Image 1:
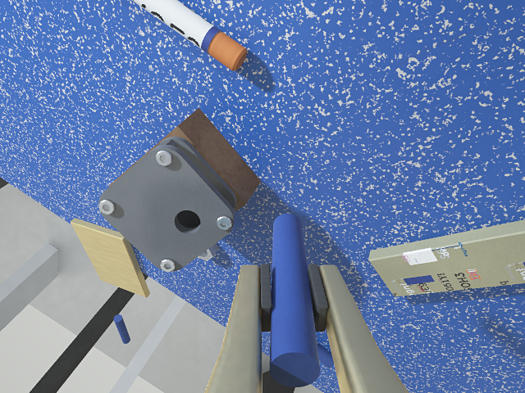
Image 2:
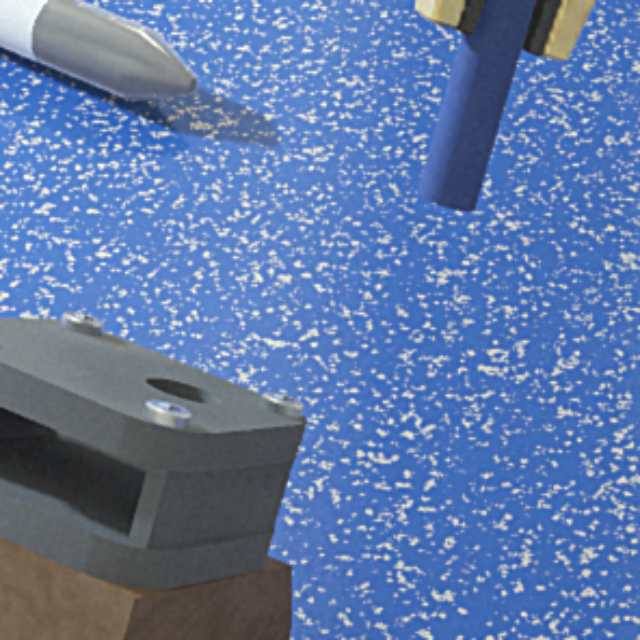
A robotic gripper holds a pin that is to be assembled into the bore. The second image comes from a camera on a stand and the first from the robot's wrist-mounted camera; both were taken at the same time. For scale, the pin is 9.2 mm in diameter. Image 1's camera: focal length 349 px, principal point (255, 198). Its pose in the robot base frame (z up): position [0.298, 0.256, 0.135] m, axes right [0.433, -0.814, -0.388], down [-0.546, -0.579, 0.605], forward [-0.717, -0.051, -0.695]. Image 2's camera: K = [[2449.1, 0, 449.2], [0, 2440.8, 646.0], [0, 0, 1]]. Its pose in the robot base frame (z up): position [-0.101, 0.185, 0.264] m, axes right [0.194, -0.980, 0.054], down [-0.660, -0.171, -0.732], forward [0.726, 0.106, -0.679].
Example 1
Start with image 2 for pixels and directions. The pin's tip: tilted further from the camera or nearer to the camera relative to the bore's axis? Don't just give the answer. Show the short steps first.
If it were straight, the pin would be seen about 85° from end-on
It's seen about 79° from end-on
Its tail end leans 85 - 79 = 6° nearer to the camera, so its tip points further from the camera
So: further
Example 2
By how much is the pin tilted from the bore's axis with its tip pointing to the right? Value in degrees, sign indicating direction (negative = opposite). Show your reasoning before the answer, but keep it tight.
Tip at (446, 201)
30 mm back along its center line: (501, 9)
If it were straight, that would be at (505, 9)
The difference has a component of 4.5 px to the left
At about 6.68 px/mm, that's 4.5 / 6.68 = 0.7 mm
Its tail end leans asin(0.7 / 30) = 1° that way, so its tip points to the right
So: 1
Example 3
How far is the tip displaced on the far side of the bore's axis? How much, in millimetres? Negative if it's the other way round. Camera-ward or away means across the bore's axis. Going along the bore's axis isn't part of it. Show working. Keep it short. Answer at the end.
Image 2: tip at (446, 201), bore at (183, 390)
Image 1: tip at (287, 226), bore at (187, 222)
Let g be the gap along the axis, d the offset away from image 2's camera, and s the offset to the right in image 2
s ≈ 29.4 mm
In image 2 it looks 39.2 mm out along the axis: 0.98 g + 0.2 d - 0.01 s = 39.2
In image 1 it looks -10.8 mm out along the axis: 0.46 g - 0.89 d + 0.01 s = -10.8
Solving: g = 34.2 mm, d = 30.1 mm
So: 30.1
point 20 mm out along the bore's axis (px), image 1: (177, 244)
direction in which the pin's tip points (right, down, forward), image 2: [-0.27, 0.90, 0.35]
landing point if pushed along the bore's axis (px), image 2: (381, 411)
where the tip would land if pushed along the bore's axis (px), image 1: (280, 190)
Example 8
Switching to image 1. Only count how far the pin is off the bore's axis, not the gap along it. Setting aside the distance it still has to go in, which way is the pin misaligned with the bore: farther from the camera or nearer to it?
Nearer
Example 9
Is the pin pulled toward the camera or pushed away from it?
pulled
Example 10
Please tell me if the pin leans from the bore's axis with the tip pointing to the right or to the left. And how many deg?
right, 3°
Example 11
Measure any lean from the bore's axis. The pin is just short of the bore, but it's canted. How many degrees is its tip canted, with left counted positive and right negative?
-3°
